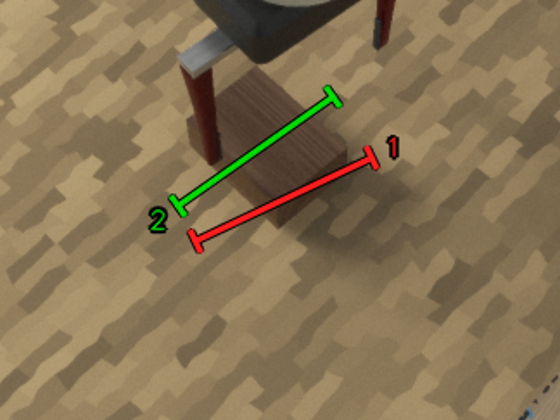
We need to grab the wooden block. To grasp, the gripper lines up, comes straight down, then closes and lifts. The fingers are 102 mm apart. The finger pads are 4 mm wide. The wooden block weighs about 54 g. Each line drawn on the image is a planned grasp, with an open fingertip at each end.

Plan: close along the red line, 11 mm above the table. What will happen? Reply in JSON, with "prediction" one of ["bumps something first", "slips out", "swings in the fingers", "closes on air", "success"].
{"prediction": "slips out"}
